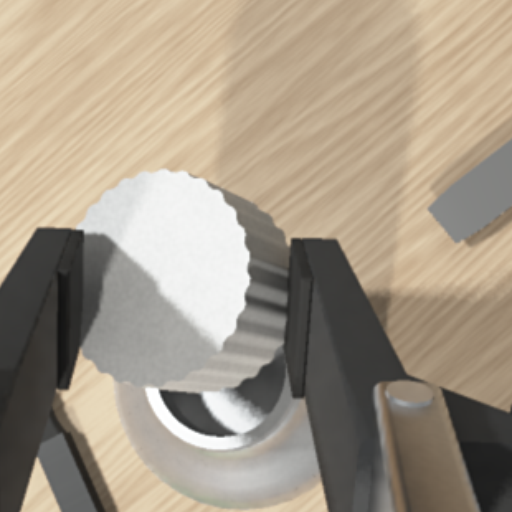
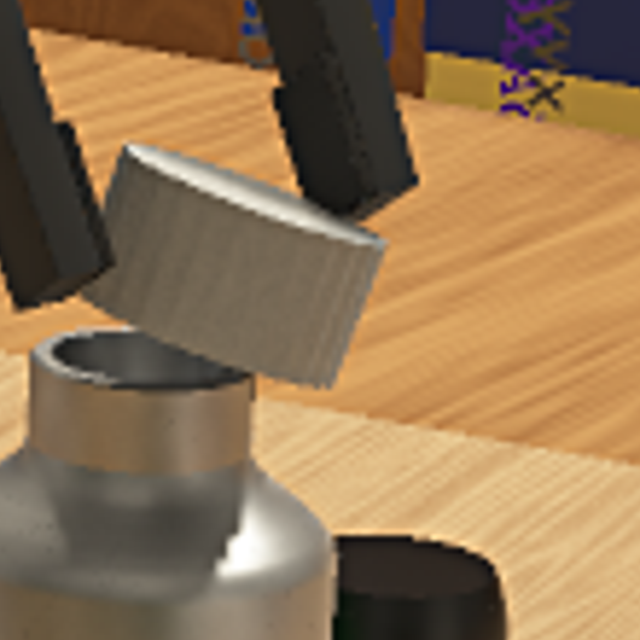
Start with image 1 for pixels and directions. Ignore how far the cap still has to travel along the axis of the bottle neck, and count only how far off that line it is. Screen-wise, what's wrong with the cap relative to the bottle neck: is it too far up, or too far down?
It's too far up on the screen.
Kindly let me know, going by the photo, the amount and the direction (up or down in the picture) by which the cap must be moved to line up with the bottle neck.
Down, 12 mm
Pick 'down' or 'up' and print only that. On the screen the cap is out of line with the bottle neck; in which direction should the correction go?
down
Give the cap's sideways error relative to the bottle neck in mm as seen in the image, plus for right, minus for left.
-1 mm
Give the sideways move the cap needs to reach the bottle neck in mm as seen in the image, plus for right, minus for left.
+1 mm
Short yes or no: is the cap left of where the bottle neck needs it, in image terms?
Yes
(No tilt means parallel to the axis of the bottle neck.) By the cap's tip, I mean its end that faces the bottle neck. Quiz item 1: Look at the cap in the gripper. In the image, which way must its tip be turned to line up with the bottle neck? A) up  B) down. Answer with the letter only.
A
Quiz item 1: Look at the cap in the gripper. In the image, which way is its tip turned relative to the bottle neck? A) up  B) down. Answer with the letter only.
B
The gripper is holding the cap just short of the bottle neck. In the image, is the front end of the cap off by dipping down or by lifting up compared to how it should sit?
down
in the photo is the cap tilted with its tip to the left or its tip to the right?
right
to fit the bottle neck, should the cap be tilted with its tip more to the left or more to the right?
left
